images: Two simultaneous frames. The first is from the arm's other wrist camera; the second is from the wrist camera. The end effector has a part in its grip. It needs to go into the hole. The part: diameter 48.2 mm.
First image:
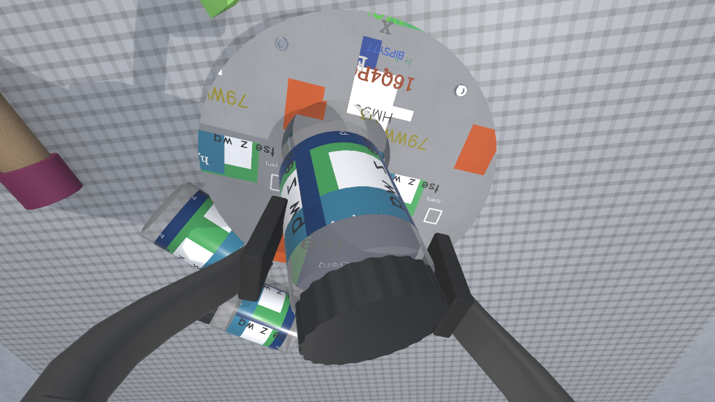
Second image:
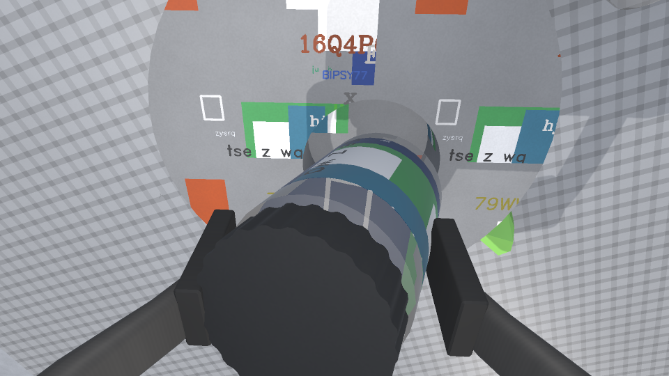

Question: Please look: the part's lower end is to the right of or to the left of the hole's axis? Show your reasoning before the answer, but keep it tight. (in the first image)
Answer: Leading end at (328, 162), hole at (335, 155)
Gap along the axis ≈ 16.4 mm
Pushed straight in, it lands at (332, 149)
Its miss has a component of 5.0 px left
Scale that way ≈ 1.89 px/mm
Offset = 5.0 / 1.89 = 2.6 mm
=> left
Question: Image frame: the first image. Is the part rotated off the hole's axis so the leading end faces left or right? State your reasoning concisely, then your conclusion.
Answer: Leading end at (328, 162)
50 mm back along its center line: (351, 244)
If it were straight, that would be at (313, 223)
The difference has a component of 43.5 px right
At about 2.8 px/mm, that's 43.5 / 2.8 = 15.5 mm
Its rear end leans asin(15.5 / 50) = 18° that way, so its leading end points left
=> left
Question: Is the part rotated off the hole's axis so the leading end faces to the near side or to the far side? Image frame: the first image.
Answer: near side
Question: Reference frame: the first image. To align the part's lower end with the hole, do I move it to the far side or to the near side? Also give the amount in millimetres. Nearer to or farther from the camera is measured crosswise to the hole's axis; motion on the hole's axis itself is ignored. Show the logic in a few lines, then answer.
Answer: The first image: leading end at (328, 162), hole at (335, 155)
The second image: leading end at (379, 192), hole at (370, 166)
Let g be the gap along the axis, d the offset away from the first image's camera, and s the offset to the right in the first image
s ≈ -2.7 mm
In the first image it looks 3.9 mm out along the axis: 0.4 g + 0.91 d + 0.02 s = 3.9
In the second image it looks 10.7 mm out along the axis: 0.47 g - 0.87 d - 0.17 s = 10.7
Solving: g = 16.4 mm, d = -2.9 mm
=> far side, 2.9 mm
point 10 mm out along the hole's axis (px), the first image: (334, 163)
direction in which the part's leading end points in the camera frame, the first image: [-0.24, -0.70, 0.68]
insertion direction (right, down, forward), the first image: [0.02, -0.53, 0.85]
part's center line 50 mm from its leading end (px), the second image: (339, 251)
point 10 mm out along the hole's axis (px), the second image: (372, 177)
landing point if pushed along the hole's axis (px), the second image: (376, 172)
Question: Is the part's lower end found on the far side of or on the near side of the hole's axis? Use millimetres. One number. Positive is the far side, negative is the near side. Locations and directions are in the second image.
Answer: 3.4
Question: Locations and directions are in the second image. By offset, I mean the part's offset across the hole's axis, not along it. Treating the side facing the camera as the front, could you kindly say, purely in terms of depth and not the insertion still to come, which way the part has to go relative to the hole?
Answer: Toward the front
